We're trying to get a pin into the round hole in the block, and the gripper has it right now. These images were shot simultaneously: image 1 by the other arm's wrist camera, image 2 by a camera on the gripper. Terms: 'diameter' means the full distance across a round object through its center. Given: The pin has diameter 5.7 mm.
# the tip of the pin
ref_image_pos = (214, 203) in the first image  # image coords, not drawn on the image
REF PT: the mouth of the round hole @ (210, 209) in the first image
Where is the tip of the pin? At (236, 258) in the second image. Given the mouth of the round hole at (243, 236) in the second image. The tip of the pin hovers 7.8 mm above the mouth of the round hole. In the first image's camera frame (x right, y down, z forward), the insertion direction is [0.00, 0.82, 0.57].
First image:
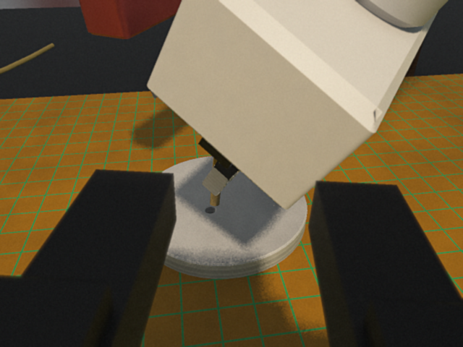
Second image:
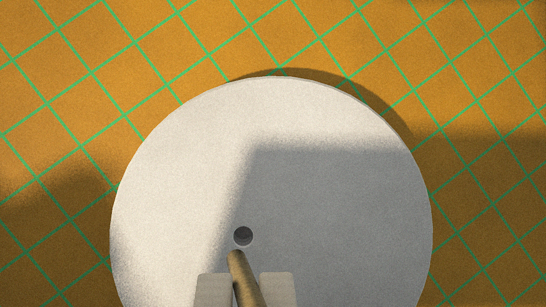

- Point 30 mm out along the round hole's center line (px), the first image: (208, 167)
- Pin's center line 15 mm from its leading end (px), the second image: (243, 279)
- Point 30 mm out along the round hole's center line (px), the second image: (242, 271)
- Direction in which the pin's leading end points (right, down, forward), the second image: [-0.23, -0.04, 0.97]
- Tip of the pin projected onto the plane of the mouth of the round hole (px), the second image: (236, 250)
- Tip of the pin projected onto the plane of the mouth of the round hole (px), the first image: (215, 213)
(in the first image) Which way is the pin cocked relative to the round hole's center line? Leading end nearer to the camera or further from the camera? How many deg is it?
6° nearer
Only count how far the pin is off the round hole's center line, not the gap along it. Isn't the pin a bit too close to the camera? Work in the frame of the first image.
Yes
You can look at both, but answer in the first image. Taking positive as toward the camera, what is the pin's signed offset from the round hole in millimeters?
+4.1 mm
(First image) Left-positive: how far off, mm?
-2.7 mm
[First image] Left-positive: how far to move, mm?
2.7 mm
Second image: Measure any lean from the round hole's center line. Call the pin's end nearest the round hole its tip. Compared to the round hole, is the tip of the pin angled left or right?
Left.
